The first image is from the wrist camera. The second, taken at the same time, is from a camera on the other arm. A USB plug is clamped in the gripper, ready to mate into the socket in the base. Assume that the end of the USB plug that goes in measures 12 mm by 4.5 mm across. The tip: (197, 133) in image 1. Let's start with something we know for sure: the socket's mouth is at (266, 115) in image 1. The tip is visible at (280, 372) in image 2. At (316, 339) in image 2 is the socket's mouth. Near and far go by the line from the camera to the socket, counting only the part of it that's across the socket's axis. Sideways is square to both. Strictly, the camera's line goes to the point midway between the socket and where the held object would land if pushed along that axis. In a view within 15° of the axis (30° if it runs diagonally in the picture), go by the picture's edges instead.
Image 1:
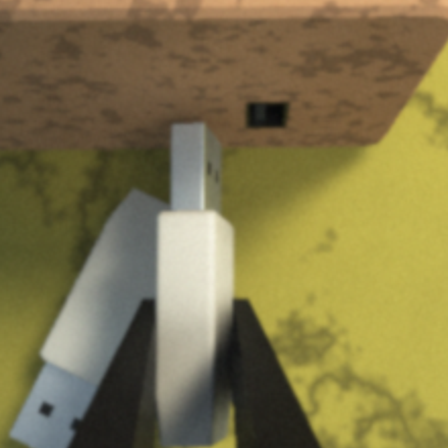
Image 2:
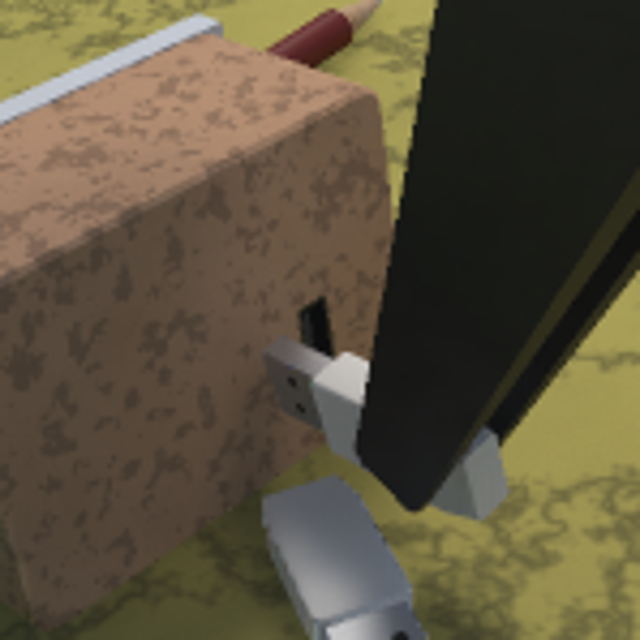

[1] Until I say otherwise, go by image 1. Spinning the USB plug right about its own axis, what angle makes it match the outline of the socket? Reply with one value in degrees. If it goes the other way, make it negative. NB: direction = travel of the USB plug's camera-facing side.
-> 9
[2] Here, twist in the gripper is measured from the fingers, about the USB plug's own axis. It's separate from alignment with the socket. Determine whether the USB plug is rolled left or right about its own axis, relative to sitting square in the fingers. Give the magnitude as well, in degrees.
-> Left, 13 deg
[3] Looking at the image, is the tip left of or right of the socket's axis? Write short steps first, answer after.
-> Tip at (197, 133), socket at (266, 115)
Gap along the axis ≈ 2.6 mm
Pushed straight in, it lands at (197, 115)
Its miss has a component of 69.3 px left
Scale that way ≈ 7.1 px/mm
Offset = 69.3 / 7.1 = 9.8 mm
Answer: Left
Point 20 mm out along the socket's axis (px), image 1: (268, 258)
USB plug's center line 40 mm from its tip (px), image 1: (195, 435)
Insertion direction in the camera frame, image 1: [-0.01, -0.97, 0.23]
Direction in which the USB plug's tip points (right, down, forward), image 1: [-0.01, -0.97, 0.23]
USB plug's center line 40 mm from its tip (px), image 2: (483, 476)
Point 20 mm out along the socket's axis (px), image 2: (411, 385)
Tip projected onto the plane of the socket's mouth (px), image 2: (268, 366)
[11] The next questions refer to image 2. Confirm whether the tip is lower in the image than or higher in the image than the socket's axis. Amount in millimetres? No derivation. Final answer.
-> Lower, 6.8 mm
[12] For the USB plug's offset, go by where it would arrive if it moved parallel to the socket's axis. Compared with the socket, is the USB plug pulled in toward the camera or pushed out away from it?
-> Pulled in
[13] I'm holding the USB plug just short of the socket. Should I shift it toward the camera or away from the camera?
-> I should shift it away from the camera.
